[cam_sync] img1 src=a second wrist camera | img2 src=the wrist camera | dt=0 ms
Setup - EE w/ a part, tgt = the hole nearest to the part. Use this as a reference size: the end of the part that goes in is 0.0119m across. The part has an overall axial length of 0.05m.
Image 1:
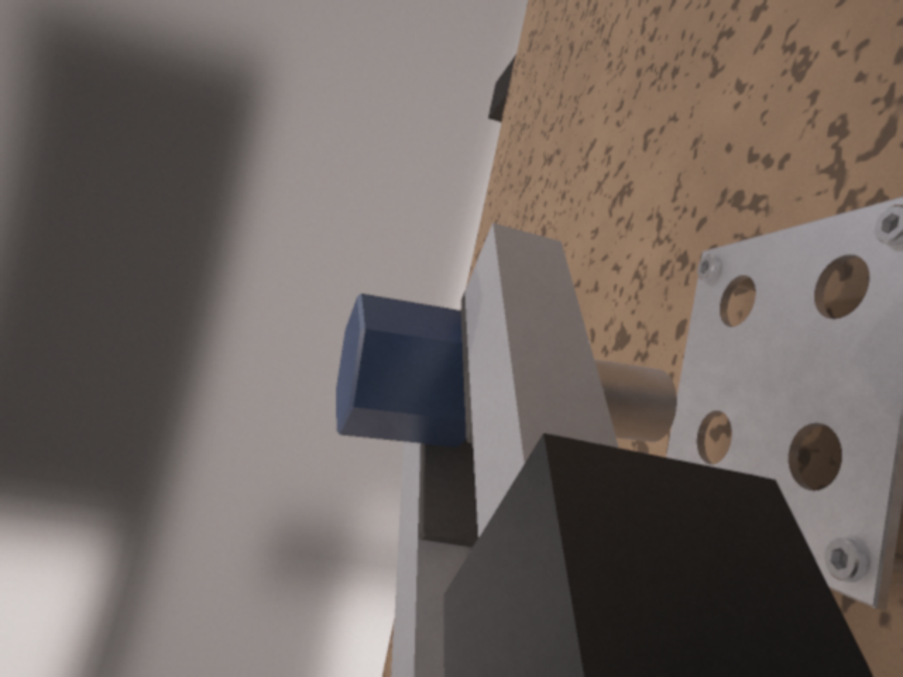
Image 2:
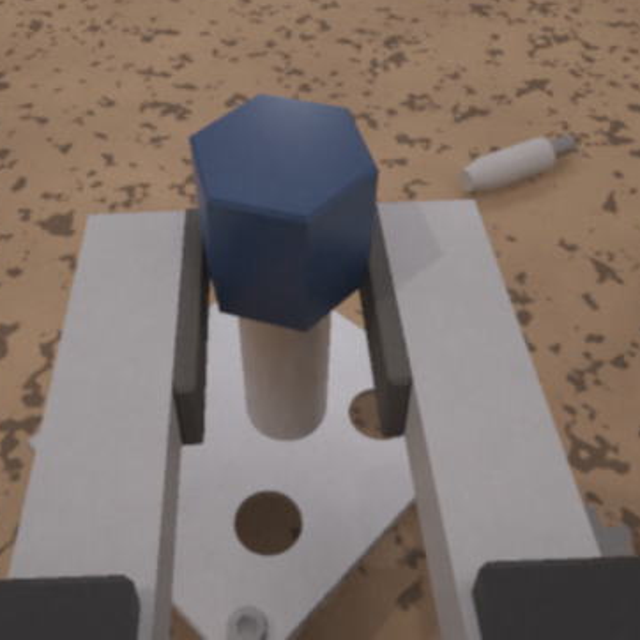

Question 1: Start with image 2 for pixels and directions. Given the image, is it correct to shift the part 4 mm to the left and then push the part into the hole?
No. Swing the part's tail end 6° further from the camera, pivoting on its leading end. Then make that move, and push it straight in.
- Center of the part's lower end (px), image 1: [653, 405]
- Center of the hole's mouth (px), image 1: [813, 456]
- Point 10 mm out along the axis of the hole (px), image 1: [766, 446]
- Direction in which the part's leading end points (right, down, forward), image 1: [0.95, 0.15, 0.29]
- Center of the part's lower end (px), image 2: [286, 403]
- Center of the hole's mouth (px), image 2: [268, 522]
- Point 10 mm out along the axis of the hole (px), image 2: [266, 492]
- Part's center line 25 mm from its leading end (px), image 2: [284, 300]
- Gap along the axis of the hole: 34 mm
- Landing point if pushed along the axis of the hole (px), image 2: [288, 520]
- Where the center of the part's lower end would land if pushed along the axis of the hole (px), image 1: [827, 443]
